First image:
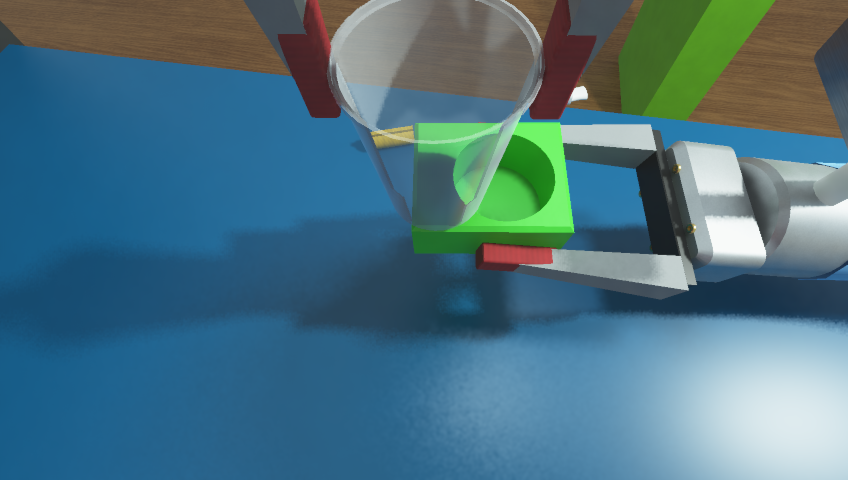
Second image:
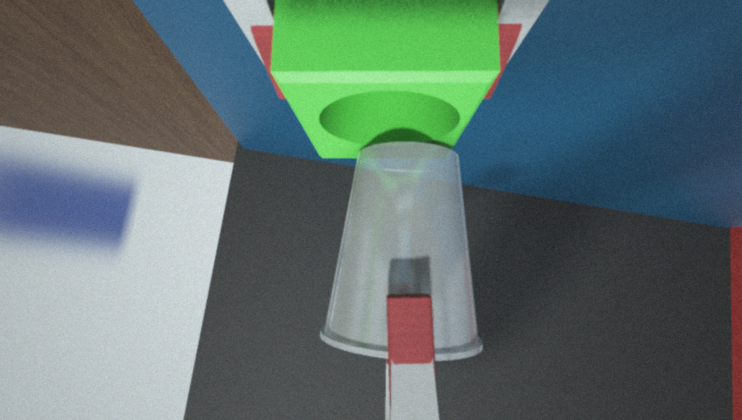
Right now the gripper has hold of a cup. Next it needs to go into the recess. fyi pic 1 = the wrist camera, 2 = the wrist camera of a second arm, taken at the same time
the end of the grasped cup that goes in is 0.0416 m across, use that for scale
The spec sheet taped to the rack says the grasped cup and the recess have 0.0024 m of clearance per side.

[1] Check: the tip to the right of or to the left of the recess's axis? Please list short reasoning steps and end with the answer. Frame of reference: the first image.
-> Tip at [436, 188], recess at [503, 175]
Gap along the axis ≈ 2.5 mm
Pushed straight in, it lands at [436, 191]
Its miss has a component of 64.1 px to the left
Scale that way ≈ 2.21 px/mm
Offset = 64.1 / 2.21 = 29.0 mm
=> left
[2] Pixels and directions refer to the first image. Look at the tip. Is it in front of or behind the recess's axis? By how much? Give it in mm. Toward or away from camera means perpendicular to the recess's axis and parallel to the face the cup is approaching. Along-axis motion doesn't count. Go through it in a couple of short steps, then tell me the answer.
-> The first image: tip at [436, 188], recess at [503, 175]
The second image: tip at [407, 158], recess at [388, 123]
Let g be the gap along the axis, d the offset away from the first image's camera, and s the offset to the right in the first image
s ≈ -29.0 mm
In the first image it looks -13.5 mm out along the axis: 0.53 g + 0.84 d + 0.12 s = -13.5
In the second image it looks 14.0 mm out along the axis: 0.93 g - 0.07 d - 0.37 s = 14.0
Solving: g = 2.5 mm, d = -13.5 mm
=> in front, 13.5 mm
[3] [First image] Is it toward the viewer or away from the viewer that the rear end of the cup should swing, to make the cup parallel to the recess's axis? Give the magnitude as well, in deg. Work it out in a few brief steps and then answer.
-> If it were straight, the cup would be seen about 29° from end-on
It's seen about 31° from end-on
Its rear end leans 31 - 29 = 2° away from the viewer, so its tip points toward the viewer
=> toward, 2°
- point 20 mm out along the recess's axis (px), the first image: [511, 150]
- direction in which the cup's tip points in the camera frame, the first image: [0.03, 0.41, 0.91]
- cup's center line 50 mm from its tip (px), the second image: [402, 279]
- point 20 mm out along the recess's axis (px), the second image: [388, 182]
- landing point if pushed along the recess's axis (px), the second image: [407, 152]
